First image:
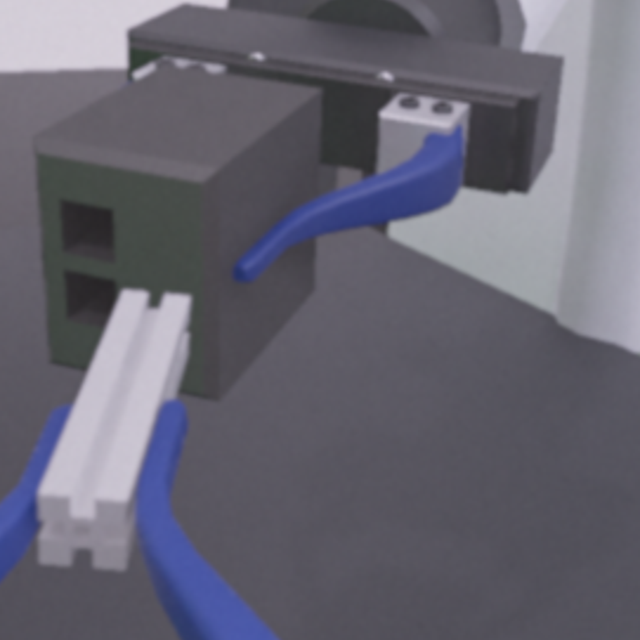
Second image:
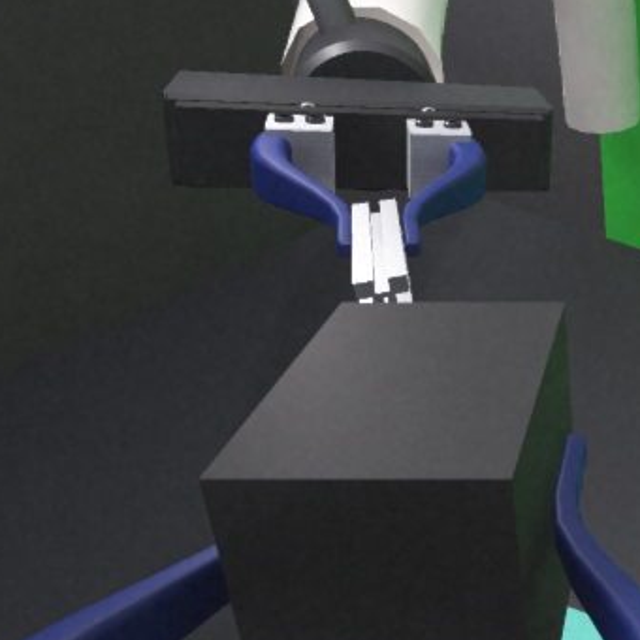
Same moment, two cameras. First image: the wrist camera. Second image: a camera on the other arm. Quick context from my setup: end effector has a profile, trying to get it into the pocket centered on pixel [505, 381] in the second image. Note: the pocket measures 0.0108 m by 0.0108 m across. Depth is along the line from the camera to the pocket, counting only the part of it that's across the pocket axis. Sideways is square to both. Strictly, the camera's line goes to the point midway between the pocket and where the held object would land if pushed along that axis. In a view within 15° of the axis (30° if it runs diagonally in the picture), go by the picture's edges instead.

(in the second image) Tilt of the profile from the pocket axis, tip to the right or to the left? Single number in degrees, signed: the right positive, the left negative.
15
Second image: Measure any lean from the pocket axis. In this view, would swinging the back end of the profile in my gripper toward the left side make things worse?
Yes
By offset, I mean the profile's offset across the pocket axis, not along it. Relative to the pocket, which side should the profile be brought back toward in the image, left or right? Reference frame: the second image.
Right
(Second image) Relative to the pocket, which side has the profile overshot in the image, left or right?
Left
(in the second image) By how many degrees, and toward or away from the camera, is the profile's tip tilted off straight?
10 degrees, toward the camera.
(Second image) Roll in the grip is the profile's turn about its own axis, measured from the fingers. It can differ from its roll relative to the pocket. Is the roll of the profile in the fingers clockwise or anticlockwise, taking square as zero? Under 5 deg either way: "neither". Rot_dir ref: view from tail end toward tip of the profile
Clockwise
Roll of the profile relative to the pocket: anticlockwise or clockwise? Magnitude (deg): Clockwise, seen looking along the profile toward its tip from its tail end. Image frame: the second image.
Clockwise, 3 deg
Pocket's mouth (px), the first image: [87, 231]
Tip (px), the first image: [156, 322]
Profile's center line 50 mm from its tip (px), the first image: [83, 530]
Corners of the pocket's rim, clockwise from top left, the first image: [59, 198], [113, 209], [115, 263], [62, 253]
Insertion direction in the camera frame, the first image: [0.30, -0.38, 0.88]
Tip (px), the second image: [385, 302]
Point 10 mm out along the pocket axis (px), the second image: [515, 354]
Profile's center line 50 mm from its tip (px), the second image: [377, 221]
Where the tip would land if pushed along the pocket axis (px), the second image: [336, 370]
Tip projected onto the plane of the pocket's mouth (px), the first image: [233, 249]
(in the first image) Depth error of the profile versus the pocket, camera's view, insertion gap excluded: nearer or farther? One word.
nearer
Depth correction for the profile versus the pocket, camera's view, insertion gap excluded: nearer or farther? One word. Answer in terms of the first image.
farther
